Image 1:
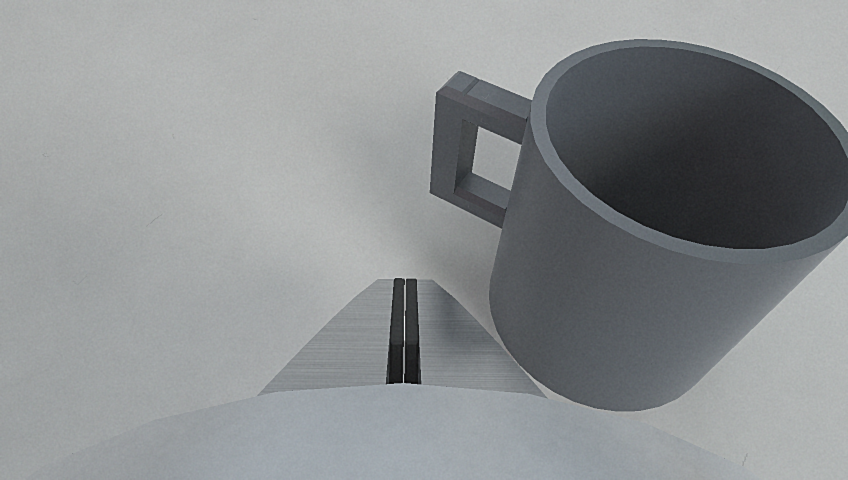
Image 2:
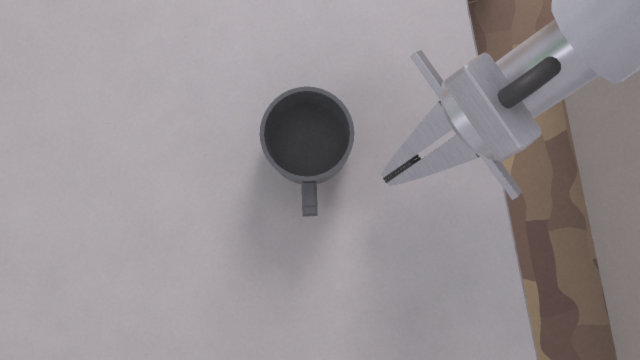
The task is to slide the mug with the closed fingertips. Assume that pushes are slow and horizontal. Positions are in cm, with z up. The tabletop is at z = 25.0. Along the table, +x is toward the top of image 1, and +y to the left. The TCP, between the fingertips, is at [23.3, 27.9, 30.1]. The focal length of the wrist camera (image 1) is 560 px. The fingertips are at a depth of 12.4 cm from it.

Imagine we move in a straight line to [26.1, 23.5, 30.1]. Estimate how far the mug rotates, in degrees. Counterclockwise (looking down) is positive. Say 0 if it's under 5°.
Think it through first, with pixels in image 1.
The push goes from [404, 313] to [577, 220].
In image 1, it goes mostly right.
The center of mass is at [610, 236]. Projected to the push's height, it's at [632, 192].
The push's line passes through the center of mass.
Pushing right, through the center of mass, slides it with almost no turn.
Answer: 0

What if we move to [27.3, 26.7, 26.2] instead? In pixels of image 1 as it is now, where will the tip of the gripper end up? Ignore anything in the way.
[442, 269]

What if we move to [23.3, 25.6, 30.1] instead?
[504, 315]

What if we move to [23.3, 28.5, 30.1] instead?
[377, 312]

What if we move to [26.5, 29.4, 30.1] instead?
[347, 205]

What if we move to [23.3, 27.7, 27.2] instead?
[409, 369]

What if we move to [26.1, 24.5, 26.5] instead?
[514, 296]

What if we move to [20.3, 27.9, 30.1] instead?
[401, 455]

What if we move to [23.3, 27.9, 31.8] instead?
[405, 270]
